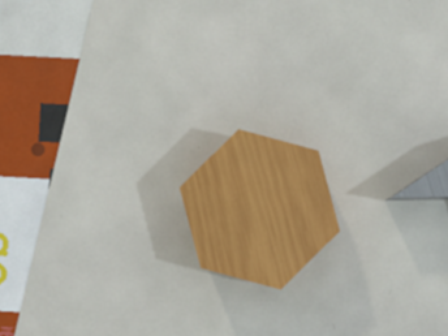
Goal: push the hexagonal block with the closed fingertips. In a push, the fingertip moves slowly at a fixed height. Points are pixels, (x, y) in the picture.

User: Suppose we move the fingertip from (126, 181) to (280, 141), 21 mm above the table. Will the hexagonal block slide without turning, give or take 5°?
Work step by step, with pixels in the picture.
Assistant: In the picture, it goes mostly right.
The center of mass is at (260, 210).
The push's line passes above the center of mass.
Pushing right, above the center of mass, turns it clockwise.
Answer: No
